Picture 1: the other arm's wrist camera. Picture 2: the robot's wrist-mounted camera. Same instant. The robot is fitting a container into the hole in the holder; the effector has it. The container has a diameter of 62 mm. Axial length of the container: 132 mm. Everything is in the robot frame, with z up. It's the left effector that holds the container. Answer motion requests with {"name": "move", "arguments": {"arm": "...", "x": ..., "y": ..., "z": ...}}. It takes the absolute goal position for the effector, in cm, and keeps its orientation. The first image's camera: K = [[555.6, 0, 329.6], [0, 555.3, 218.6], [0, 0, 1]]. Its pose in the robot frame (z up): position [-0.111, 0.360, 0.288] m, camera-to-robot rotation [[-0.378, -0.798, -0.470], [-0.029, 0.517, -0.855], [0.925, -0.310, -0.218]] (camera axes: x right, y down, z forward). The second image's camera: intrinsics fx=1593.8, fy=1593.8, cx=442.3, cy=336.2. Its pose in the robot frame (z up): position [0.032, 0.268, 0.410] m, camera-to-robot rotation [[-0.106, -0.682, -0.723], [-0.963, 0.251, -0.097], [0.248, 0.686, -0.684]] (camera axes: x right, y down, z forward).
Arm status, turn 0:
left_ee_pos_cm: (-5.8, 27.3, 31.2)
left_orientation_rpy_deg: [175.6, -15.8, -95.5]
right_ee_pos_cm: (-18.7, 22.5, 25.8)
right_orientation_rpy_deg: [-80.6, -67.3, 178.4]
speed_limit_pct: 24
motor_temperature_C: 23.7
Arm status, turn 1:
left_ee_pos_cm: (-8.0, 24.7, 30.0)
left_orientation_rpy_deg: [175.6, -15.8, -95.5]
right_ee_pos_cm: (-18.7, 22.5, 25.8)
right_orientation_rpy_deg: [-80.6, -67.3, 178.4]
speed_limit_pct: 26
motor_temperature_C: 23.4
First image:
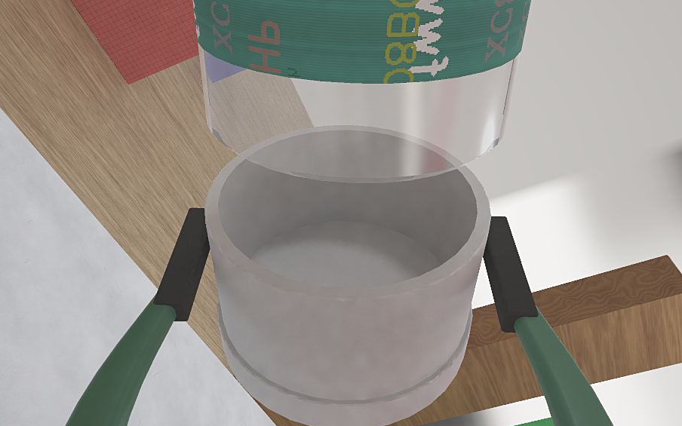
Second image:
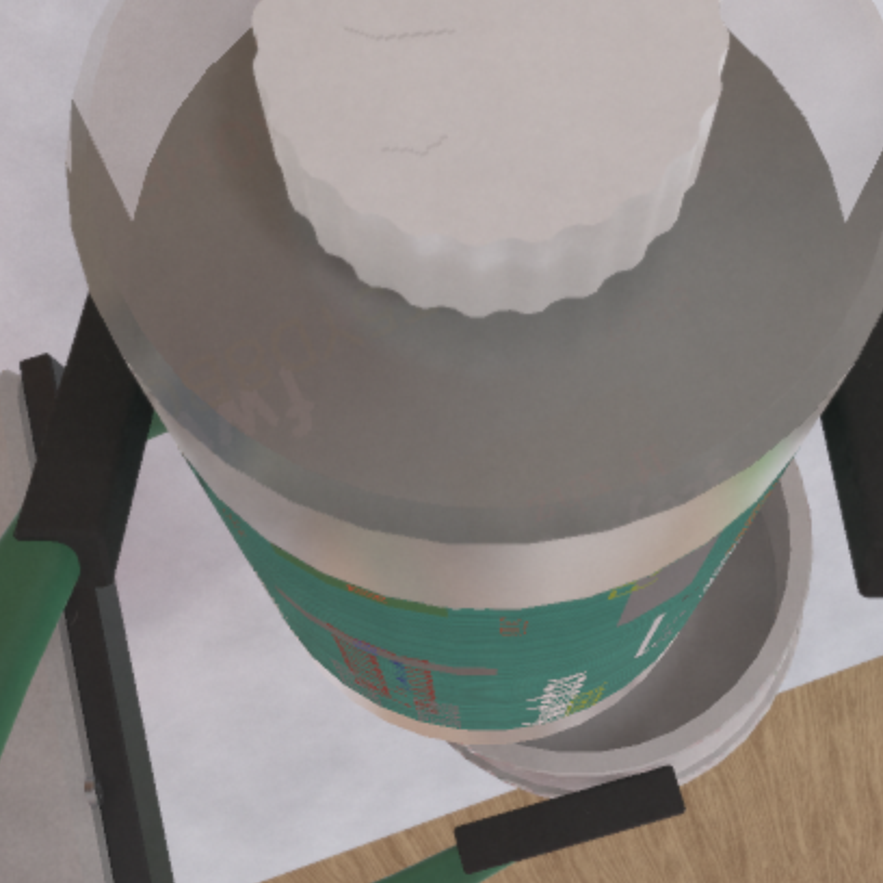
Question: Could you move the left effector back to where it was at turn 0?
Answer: {"name": "move", "arguments": {"arm": "left", "x": -5.8, "y": 27.3, "z": 31.2}}
